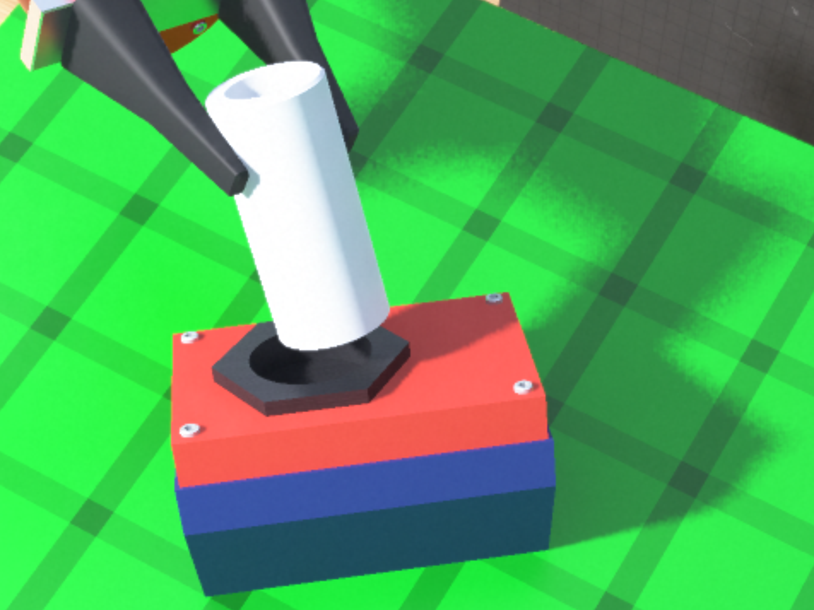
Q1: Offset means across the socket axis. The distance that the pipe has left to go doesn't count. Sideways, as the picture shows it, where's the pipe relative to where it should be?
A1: Too far right

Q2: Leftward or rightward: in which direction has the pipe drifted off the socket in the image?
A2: Rightward

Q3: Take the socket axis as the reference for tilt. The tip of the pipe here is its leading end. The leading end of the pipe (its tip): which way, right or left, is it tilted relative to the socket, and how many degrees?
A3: Right, 8°

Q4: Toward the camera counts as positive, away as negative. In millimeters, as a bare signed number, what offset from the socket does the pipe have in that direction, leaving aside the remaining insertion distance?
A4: 1.9

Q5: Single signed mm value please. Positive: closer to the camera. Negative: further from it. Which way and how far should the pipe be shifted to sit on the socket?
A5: -1.9

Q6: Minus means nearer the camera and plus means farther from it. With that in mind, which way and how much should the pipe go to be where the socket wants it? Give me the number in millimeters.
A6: +1.9 mm

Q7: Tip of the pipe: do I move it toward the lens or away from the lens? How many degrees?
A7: Away from the lens, 2°

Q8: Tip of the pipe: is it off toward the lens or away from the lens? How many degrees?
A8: Toward the lens, 2°

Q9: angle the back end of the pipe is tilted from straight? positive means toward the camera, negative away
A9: -2°
